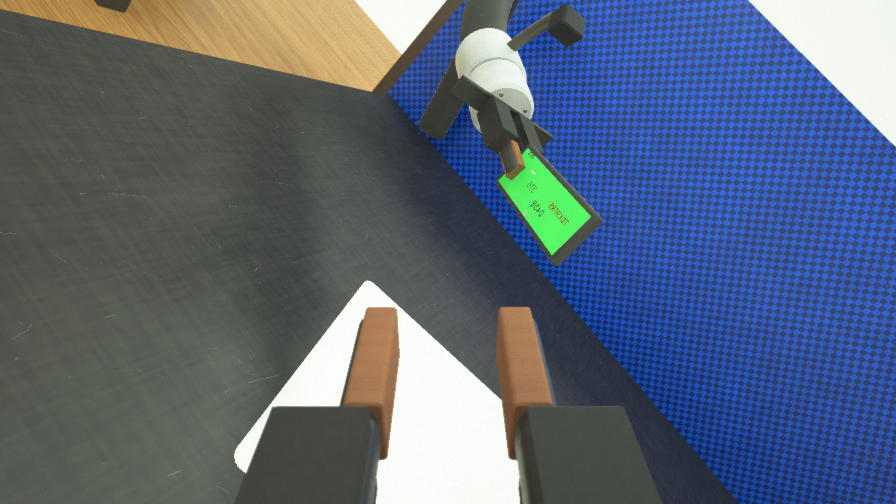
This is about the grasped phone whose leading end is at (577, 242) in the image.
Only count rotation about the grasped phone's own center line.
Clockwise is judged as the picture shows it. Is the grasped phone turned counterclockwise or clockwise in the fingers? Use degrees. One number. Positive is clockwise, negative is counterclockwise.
7

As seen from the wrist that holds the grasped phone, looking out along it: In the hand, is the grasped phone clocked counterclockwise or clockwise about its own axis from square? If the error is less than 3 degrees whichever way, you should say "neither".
Counterclockwise

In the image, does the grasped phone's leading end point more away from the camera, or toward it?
Toward

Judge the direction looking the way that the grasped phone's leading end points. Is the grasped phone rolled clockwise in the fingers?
No
